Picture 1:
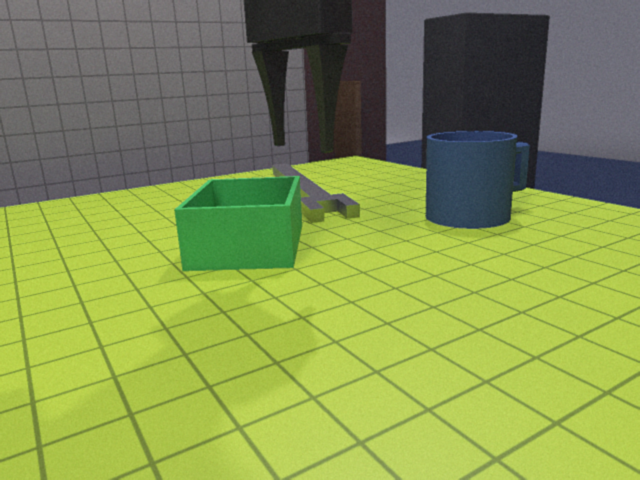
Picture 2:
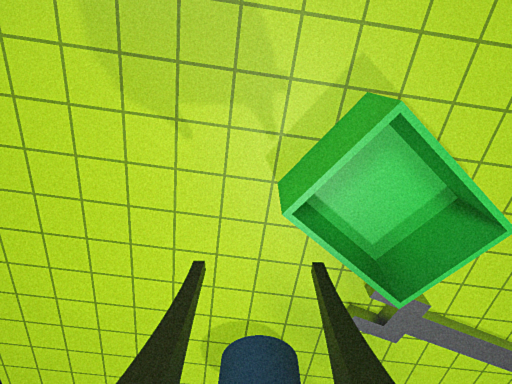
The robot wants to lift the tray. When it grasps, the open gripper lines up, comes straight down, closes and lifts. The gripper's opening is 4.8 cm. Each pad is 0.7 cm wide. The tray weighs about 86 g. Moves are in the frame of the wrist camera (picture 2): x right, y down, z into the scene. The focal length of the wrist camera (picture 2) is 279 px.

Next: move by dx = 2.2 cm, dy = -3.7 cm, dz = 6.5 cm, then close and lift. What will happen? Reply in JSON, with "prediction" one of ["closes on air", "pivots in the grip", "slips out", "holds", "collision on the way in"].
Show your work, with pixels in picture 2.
Open fingertips: [255, 185] and [325, 186]
Their height above the table: 1.4 cm
Way in: clear.
The fingers overlap it by 3.4 cm from their tips.
Width at the pads: 1.2 cm
Once gripped, the pads press on it about 15° from head-on.
Weight: about 86 g
Center of mass: [380, 200], 6.4 cm horizontally from the middle of where it's gripped
The pads can hold that.
Answer: {"prediction": "holds"}
